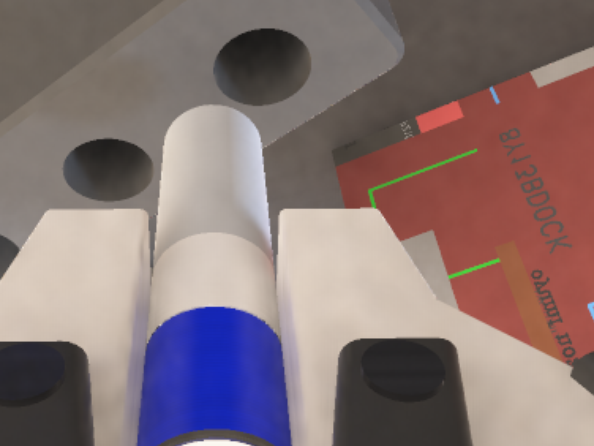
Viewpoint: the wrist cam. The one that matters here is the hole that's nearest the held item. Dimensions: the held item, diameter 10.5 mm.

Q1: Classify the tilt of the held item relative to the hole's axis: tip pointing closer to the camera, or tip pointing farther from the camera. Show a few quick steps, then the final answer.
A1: If it were straight, the held item would be seen about 45° from end-on
It's seen about 30° from end-on
Its tail end leans 45 - 30 = 15° closer to the camera, so its tip points farther from the camera
Answer: Farther
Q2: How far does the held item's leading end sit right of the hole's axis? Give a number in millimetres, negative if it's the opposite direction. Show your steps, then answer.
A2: Tip at (212, 146), hole at (262, 68)
Gap along the axis ≈ 7.3 mm
Pushed straight in, it lands at (208, 101)
Its miss has a component of 58.4 px left
Scale that way ≈ 8.89 px/mm
Offset = 58.4 / 8.89 = 6.6 mm
Answer: -6.6
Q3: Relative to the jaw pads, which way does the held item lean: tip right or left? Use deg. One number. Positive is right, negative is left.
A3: 0
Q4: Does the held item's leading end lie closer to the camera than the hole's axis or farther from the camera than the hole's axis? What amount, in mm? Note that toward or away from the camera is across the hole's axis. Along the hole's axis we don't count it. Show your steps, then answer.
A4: Tip at (212, 146), hole at (262, 68)
Gap along the axis ≈ 7.3 mm
Pushed straight in, it lands at (208, 101)
Its miss has a component of 25.0 px farther from the camera
Scale that way ≈ 6.79 px/mm
Offset = 25.0 / 6.79 = 3.7 mm
Answer: 3.7 mm farther
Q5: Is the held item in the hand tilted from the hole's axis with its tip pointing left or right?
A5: Right
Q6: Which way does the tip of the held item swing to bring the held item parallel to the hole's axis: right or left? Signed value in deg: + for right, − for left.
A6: -2
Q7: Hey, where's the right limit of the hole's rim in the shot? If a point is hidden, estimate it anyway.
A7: (311, 61)
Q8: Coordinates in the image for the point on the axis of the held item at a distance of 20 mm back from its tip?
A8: (213, 260)
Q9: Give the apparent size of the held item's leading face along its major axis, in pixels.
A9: 93
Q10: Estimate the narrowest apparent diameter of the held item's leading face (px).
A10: 80
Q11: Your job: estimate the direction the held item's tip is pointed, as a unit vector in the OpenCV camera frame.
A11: [-0.04, -0.53, 0.85]
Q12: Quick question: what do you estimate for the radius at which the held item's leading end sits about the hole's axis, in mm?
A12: 7.5
